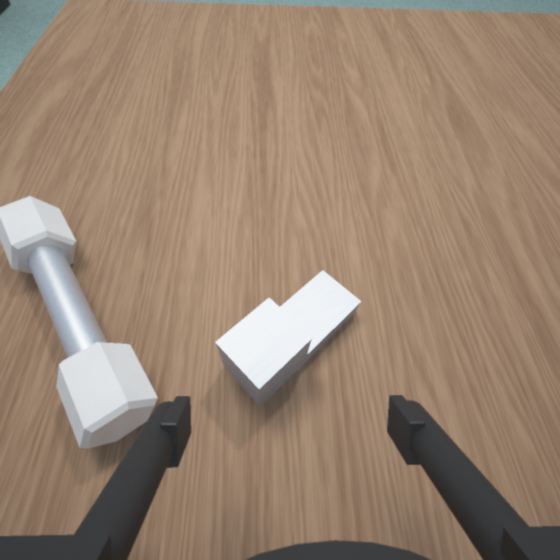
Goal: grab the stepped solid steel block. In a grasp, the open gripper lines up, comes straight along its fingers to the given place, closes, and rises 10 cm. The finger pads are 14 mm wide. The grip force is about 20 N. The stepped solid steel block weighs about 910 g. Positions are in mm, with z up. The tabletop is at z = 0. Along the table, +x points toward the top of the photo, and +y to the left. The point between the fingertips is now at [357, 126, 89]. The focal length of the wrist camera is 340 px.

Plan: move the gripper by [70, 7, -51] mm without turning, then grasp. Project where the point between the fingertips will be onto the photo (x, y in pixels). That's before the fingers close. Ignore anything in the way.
[273, 315]

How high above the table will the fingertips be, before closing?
38 mm

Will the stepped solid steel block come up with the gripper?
No.
